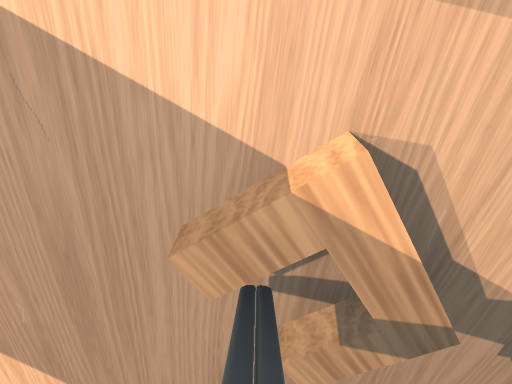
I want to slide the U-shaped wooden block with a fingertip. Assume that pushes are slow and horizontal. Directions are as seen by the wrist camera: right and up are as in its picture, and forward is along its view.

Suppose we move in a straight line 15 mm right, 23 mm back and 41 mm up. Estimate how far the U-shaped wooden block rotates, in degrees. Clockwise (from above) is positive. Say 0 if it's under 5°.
30

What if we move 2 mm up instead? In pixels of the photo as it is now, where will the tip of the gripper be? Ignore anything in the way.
[255, 288]
